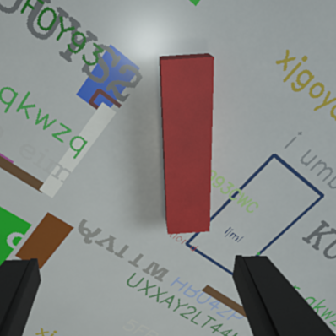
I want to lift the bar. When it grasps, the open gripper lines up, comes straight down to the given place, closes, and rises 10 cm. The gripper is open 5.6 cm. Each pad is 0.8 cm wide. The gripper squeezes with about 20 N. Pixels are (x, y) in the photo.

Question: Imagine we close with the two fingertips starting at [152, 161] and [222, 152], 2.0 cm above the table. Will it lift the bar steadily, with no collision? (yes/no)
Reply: yes
